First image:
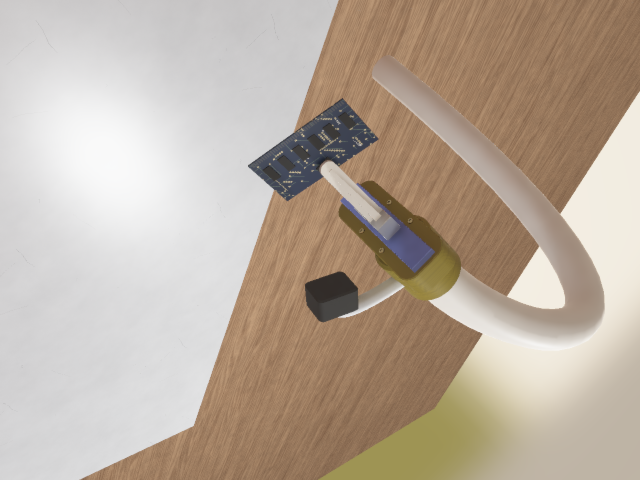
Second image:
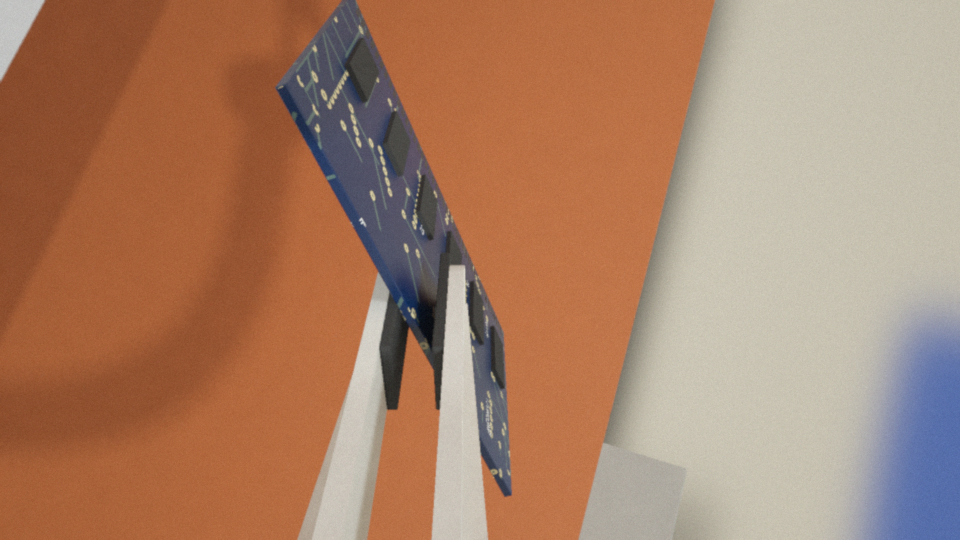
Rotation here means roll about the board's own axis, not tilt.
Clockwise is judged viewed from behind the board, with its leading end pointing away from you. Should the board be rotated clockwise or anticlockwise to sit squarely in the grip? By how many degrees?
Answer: 20° clockwise
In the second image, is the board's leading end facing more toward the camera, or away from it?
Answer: Away
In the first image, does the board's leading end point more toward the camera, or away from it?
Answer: Toward
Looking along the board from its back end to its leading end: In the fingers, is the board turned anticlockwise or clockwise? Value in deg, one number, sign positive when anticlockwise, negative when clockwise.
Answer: 20
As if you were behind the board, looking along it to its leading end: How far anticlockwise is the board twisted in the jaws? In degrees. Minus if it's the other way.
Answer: 20
